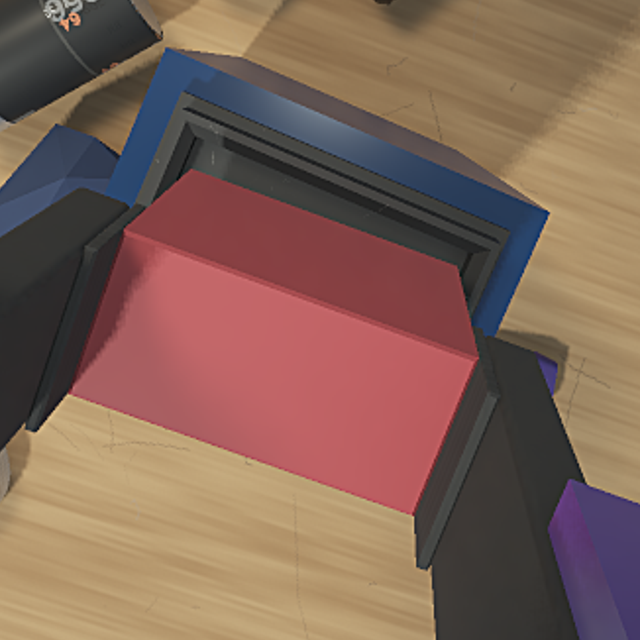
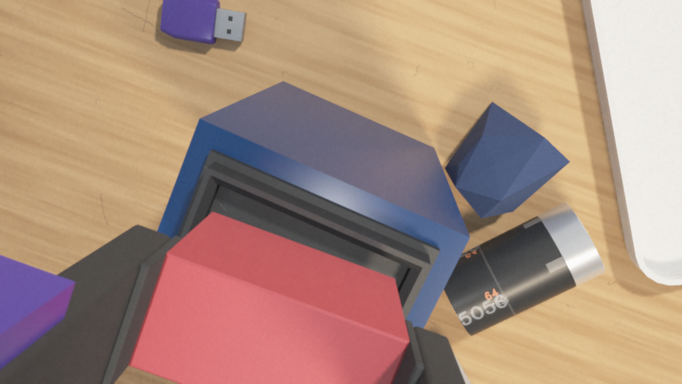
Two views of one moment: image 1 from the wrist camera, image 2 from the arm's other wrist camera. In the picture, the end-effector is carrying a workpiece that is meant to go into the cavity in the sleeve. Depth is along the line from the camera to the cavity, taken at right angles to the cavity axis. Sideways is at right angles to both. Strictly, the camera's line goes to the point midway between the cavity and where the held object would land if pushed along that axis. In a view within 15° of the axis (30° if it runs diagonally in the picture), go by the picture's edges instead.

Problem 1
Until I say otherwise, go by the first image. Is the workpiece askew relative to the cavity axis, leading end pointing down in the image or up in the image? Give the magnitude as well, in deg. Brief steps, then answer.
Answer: Leading end at (301, 279)
30 mm back along its center line: (280, 350)
If it were straight, that would be at (293, 331)
The difference has a component of 19.1 px down in the image
At about 7.78 px/mm, that's 19.1 / 7.78 = 2.5 mm
Its rear end leans asin(2.5 / 30) = 5° that way, so its leading end points up in the image
So: 5° up
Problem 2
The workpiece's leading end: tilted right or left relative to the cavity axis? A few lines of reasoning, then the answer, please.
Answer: Leading end at (301, 279)
30 mm back along its center line: (280, 350)
If it were straight, that would be at (293, 331)
The difference has a component of 13.8 px left
At about 7.95 px/mm, that's 13.8 / 7.95 = 1.7 mm
Its rear end leans asin(1.7 / 30) = 3° that way, so its leading end points right
So: right
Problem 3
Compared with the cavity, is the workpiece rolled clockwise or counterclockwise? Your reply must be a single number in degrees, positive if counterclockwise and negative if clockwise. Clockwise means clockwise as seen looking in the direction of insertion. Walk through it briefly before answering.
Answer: Across its leading end, its midline runs from (172, 232) to (429, 325)
Matched to the cavity, that would run from (174, 225) to (427, 332)
So it's rolled about 3° counterclockwise
So: +3
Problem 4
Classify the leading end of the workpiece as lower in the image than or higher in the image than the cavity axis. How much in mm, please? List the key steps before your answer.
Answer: Leading end at (301, 279), cavity at (302, 273)
Gap along the axis ≈ 5.0 mm
Pushed straight in, it lands at (303, 272)
Its miss has a component of 0.7 px up in the image
Scale that way ≈ 6.07 px/mm
Offset = 0.7 / 6.07 = 0.1 mm
So: 0.1 mm higher
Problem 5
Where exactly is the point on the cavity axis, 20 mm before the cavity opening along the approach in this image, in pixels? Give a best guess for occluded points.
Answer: (297, 303)
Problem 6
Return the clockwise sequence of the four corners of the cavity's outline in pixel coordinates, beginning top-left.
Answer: (193, 136), (475, 256), (409, 405), (127, 290)
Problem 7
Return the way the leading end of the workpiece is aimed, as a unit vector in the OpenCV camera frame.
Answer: [0.01, -0.15, 0.99]
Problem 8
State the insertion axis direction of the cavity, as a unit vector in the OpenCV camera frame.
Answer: [-0.05, -0.07, 1.00]
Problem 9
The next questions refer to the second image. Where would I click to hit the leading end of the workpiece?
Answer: (288, 287)
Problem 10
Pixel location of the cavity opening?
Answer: (291, 278)
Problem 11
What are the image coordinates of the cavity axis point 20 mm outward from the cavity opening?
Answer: (278, 313)
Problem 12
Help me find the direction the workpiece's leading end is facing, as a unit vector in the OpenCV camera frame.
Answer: [0.01, -0.15, 0.99]
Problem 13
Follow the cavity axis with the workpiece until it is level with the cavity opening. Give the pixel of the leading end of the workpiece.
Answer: (291, 279)
